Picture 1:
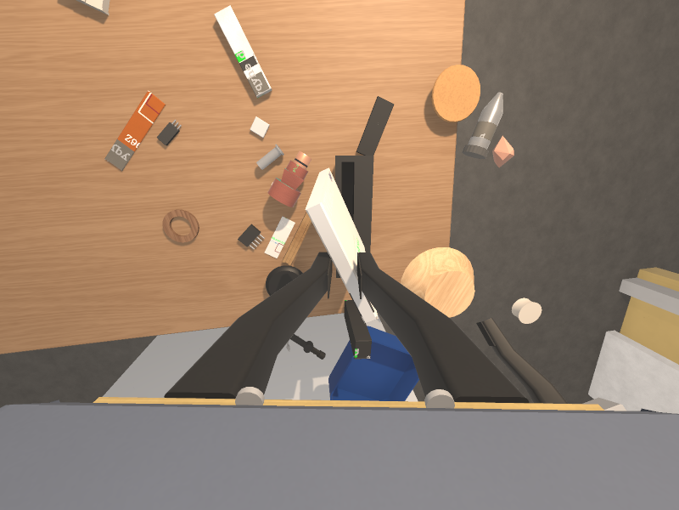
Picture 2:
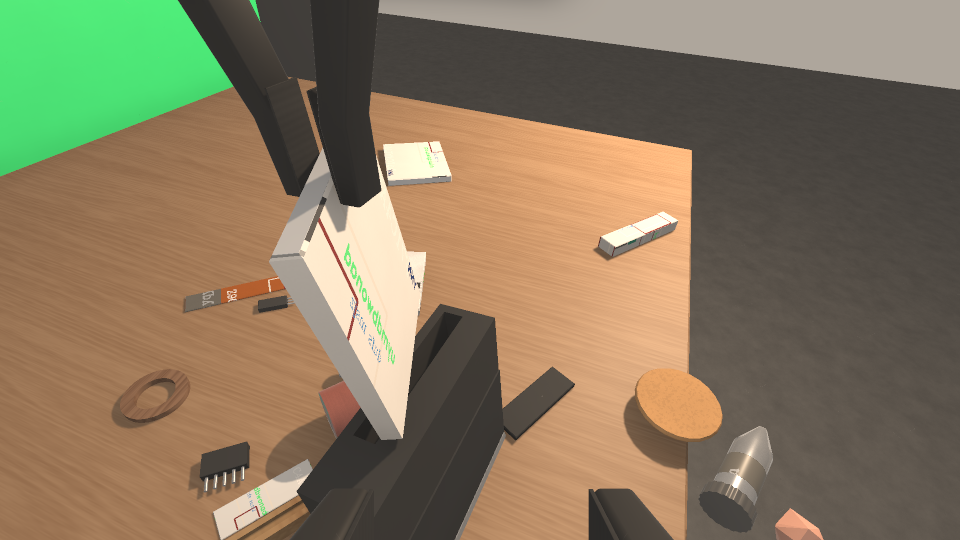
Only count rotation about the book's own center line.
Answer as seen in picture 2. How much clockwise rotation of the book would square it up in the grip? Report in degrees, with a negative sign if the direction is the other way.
24

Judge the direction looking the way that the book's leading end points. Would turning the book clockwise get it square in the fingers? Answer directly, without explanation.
yes

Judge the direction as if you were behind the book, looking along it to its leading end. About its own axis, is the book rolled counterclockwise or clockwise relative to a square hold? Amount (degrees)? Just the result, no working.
24° counterclockwise

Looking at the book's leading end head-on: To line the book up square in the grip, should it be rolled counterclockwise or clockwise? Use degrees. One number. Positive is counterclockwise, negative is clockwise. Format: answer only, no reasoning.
24
